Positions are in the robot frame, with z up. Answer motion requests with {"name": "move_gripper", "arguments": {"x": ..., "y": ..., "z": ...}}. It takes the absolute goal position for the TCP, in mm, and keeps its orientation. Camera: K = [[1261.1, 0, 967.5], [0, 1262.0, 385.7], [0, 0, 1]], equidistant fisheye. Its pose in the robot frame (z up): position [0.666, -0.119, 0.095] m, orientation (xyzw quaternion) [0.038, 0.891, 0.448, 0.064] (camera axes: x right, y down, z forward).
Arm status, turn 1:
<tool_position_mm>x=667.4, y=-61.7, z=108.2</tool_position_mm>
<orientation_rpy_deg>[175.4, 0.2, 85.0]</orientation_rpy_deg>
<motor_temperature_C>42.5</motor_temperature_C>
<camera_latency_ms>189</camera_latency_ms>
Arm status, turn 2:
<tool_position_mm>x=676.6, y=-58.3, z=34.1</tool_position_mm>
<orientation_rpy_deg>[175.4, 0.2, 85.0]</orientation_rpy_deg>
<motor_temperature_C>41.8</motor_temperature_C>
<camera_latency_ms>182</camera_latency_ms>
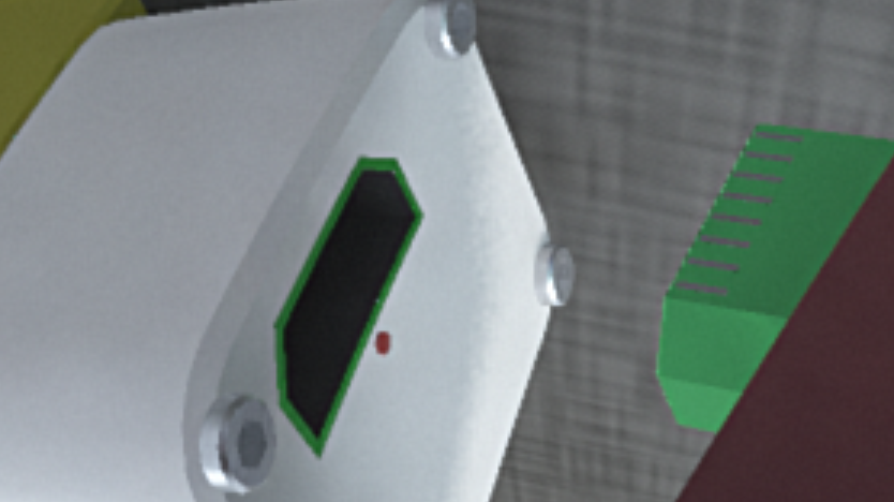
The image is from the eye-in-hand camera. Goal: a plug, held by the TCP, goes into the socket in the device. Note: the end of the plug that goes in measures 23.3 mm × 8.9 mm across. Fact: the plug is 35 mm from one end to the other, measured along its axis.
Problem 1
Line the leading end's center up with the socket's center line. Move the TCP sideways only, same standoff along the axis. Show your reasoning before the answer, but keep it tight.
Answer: Now at x=676.6, y=-58.3, z=34.1
Move by x=0.4, y=4.5, z=-0.2
x: 676.6 + 0.4 = 677.0
y: -58.3 + 4.5 = -53.8
z: 34.1 - 0.2 = 33.9
=> {"name": "move_gripper", "arguments": {"x": 677.0, "y": -53.8, "z": 33.9}}

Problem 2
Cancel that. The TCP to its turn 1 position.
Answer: {"name": "move_gripper", "arguments": {"x": 667.4, "y": -61.7, "z": 108.2}}

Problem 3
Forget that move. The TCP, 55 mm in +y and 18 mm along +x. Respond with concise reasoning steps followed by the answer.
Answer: Now at x=676.6, y=-58.3, z=34.1
Move by x=18.0, y=55.0, z=0.0
x: 676.6 + 18.0 = 694.6
y: -58.3 + 55.0 = -3.3
z: 34.1 + 0.0 = 34.1
=> {"name": "move_gripper", "arguments": {"x": 694.6, "y": -3.3, "z": 34.1}}
